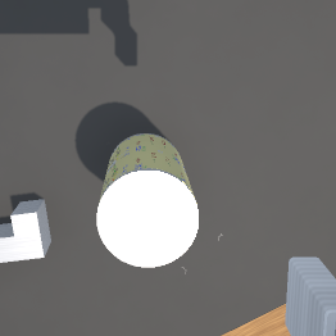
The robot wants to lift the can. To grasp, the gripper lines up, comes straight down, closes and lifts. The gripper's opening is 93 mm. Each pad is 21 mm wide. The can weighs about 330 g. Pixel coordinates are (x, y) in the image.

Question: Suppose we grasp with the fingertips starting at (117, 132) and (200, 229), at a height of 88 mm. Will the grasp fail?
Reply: No.
